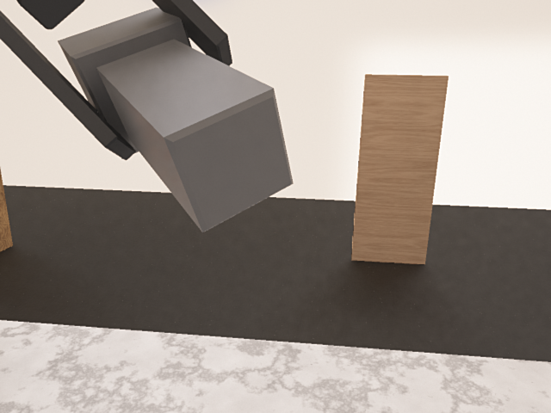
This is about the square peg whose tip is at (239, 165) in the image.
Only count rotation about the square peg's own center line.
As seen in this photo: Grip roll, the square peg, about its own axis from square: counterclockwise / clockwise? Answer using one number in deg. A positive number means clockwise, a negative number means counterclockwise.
20
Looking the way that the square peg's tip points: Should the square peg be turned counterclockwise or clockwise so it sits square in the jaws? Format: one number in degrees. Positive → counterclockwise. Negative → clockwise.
-20
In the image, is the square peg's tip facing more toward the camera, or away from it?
toward
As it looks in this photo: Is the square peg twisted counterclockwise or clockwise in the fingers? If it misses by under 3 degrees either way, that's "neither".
clockwise
